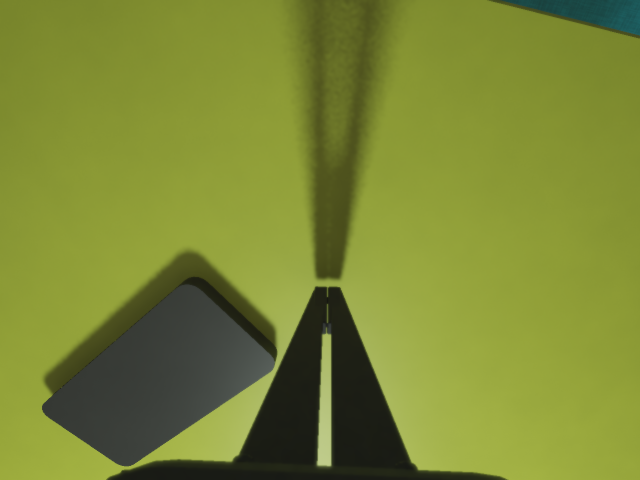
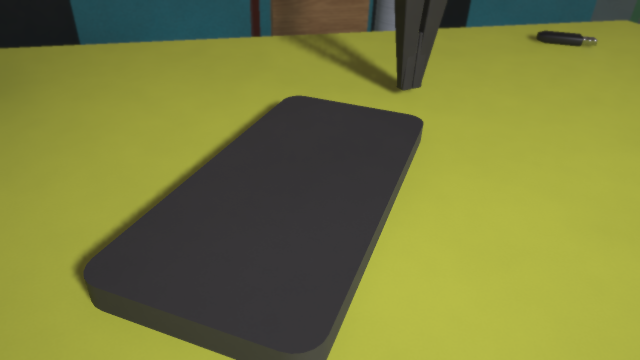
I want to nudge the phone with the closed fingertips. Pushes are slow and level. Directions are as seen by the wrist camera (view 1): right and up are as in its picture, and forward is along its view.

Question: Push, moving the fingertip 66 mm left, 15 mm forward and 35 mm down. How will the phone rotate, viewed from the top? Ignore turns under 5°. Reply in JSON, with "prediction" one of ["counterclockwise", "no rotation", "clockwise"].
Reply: {"prediction": "no rotation"}
